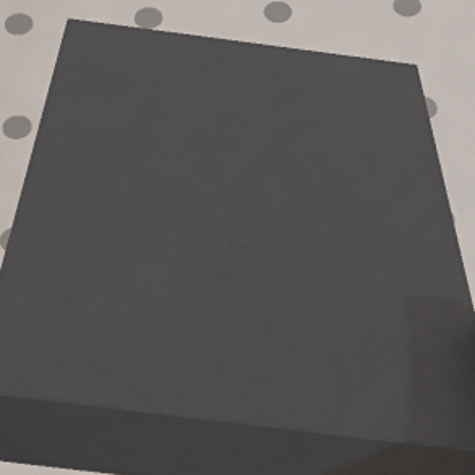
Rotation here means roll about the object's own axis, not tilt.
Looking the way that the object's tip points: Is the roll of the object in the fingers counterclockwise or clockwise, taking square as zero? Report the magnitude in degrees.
7° clockwise

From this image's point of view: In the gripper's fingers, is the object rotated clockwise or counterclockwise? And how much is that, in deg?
7° clockwise

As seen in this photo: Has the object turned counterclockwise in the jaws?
no
